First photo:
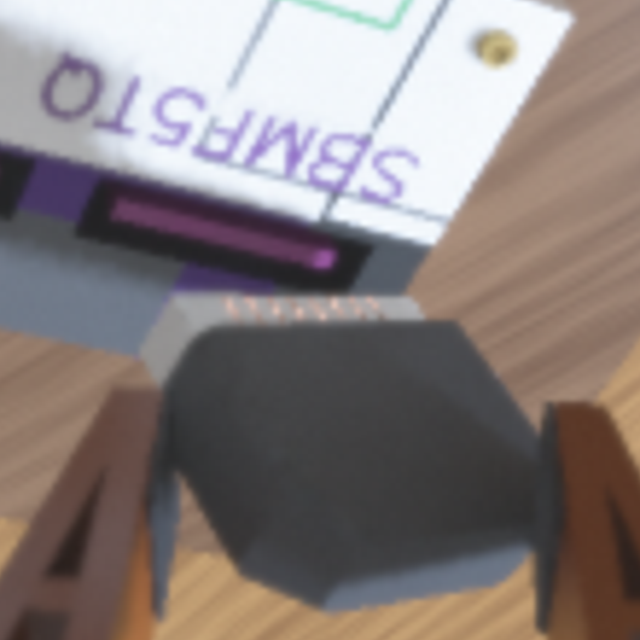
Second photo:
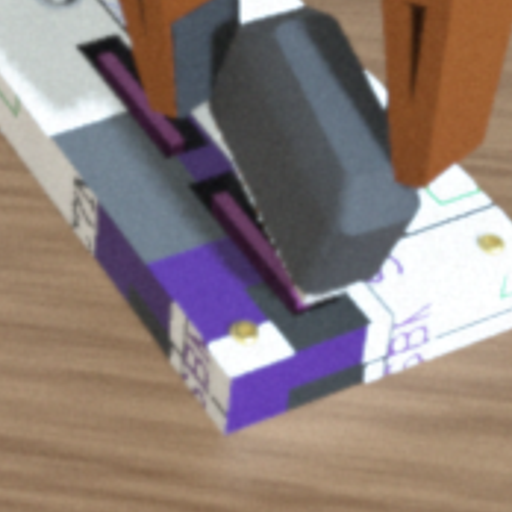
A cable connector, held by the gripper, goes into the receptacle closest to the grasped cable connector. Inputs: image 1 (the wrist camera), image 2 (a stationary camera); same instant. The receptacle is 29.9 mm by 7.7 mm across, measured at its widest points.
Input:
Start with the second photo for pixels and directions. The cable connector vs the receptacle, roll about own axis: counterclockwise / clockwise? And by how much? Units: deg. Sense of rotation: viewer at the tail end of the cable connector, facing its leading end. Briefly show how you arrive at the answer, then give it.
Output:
Across its leading end, its midline runs from [236, 117] to [326, 297]
Matched to the receptacle, that would run from [232, 118] to [330, 296]
So it's rolled about 3° clockwise
=> Clockwise, 3 degrees

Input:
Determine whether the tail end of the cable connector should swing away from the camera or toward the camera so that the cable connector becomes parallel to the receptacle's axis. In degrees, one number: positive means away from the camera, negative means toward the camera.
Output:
17

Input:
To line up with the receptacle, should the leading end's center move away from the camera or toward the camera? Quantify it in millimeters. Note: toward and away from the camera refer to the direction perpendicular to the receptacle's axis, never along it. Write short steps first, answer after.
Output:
The second photo: leading end at [280, 205], receptacle at [261, 240]
The first photo: leading end at [279, 321], receptacle at [227, 240]
Let g be the gap along the axis, d the offset away from the second photo's camera, and s the offset to the right in the second photo
s ≈ 2.0 mm
In the second photo it looks 5.1 mm out along the axis: 0.73 g + 0.69 d = 5.1
In the first photo it looks 8.6 mm out along the axis: 0.65 g - 0.71 d - 0.27 s = 8.6
Solving: g = 10.3 mm, d = -3.5 mm
=> Away, 3.5 mm

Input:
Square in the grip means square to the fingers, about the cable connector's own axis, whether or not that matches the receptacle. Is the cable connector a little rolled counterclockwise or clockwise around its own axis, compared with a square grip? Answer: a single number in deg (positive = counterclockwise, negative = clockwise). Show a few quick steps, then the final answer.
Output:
Across its leading end, its midline runs from [236, 117] to [326, 297]
Square in the fingers, that would run from [193, 144] to [368, 268]
So it's rolled about 31° clockwise
=> -31

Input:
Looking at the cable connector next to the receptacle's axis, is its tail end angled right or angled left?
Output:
Right

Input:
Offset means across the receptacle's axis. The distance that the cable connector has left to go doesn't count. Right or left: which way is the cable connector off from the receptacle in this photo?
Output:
It's off to the right.
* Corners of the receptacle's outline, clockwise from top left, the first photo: [99, 175], [377, 245], [344, 300], [71, 236]
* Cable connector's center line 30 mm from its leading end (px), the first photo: [439, 565]
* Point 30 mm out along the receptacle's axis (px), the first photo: [277, 461]
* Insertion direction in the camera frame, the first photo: [-0.19, -0.64, 0.75]
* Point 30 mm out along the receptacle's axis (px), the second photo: [280, 78]
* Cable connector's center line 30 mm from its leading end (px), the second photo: [340, 93]
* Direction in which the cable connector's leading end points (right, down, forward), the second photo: [-0.16, 0.51, 0.85]
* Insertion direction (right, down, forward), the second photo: [-0.02, 0.76, 0.65]
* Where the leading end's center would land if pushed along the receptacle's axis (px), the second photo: [273, 259]
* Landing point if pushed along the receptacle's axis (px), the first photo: [261, 252]
